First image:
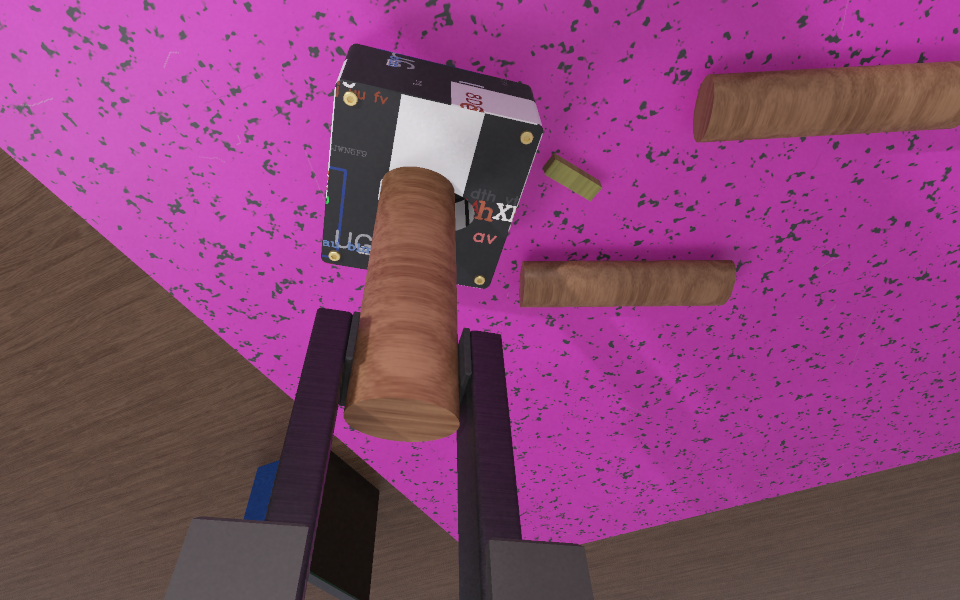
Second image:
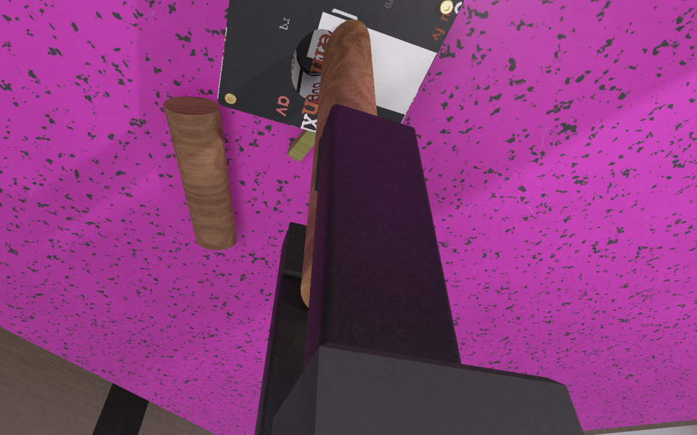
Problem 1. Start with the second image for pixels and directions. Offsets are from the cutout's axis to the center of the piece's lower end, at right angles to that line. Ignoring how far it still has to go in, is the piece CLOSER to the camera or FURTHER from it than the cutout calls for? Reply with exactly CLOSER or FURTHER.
CLOSER
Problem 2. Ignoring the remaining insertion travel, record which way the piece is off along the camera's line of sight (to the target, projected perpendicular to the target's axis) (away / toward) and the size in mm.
Toward, 6.3 mm
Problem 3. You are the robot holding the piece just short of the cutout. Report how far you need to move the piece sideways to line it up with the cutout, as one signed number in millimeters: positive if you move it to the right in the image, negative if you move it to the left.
-11.1 mm
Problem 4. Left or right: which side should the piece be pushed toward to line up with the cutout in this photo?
left
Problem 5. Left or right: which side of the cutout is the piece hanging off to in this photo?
right
